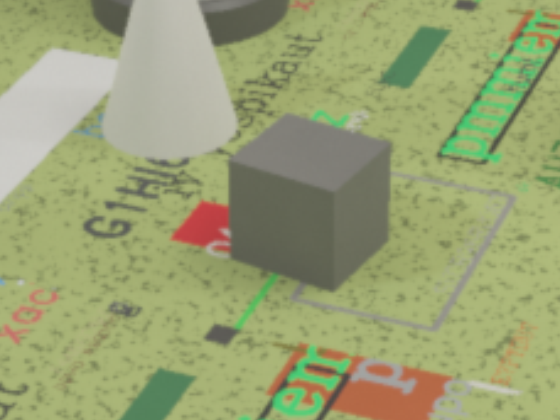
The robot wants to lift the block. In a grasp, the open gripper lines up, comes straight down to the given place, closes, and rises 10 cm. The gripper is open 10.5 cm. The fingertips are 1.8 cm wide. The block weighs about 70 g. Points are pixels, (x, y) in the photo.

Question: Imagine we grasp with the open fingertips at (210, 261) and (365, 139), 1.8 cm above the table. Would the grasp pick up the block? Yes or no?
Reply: Yes
